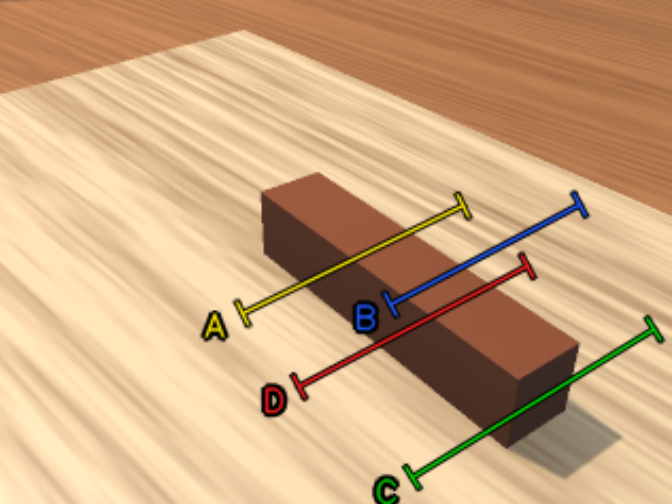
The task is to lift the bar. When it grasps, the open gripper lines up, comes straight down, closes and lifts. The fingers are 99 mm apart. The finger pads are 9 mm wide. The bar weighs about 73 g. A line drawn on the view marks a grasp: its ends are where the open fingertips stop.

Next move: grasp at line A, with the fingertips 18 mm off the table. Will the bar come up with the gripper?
Yes
